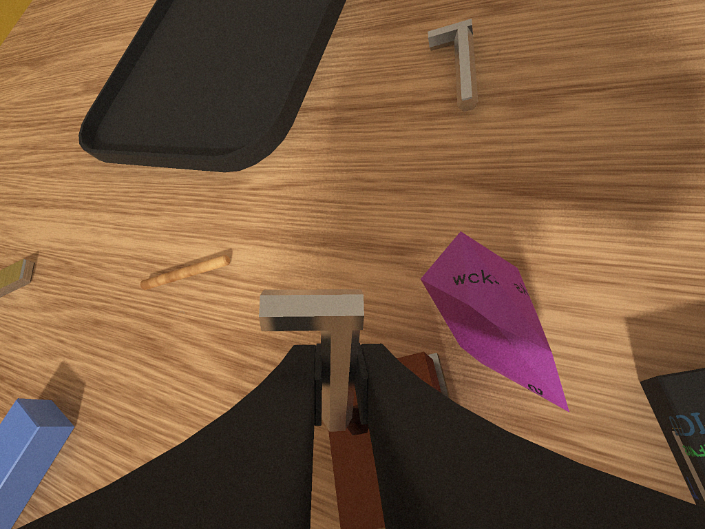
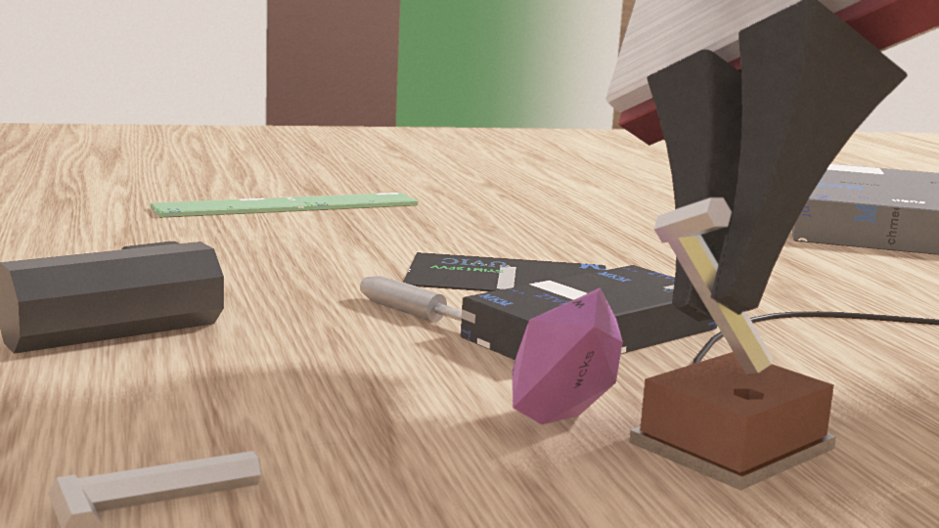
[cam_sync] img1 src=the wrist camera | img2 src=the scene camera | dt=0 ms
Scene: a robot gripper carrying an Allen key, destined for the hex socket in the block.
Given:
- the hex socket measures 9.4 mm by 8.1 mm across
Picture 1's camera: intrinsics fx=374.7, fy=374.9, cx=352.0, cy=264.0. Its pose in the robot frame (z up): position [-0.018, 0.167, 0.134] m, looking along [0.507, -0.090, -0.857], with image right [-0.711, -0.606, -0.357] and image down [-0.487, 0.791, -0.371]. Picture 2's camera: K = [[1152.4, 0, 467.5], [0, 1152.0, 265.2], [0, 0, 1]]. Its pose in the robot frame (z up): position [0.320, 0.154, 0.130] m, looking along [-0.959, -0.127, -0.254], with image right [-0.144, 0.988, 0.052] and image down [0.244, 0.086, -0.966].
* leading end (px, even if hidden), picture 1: (336, 419)
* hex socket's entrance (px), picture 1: (357, 419)
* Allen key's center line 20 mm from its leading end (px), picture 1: (338, 379)
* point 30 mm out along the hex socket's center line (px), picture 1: (313, 417)
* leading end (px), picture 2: (760, 367)
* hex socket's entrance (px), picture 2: (748, 394)
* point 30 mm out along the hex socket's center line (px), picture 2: (761, 288)
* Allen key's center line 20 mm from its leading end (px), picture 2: (724, 305)
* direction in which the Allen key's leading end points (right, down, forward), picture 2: [0.53, 0.84, 0.15]
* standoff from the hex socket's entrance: 9 mm
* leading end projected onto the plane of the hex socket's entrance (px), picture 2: (756, 397)
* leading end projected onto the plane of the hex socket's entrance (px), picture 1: (348, 419)

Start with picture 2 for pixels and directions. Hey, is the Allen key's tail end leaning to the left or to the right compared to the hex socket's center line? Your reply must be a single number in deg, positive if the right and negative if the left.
-35

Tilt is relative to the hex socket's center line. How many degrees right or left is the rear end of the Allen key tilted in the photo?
35° left.

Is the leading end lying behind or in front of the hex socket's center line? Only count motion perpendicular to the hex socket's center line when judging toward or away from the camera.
in front

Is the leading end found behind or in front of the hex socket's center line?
in front

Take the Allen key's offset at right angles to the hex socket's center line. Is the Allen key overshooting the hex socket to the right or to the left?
right

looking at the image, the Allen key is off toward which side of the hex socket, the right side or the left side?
the right side
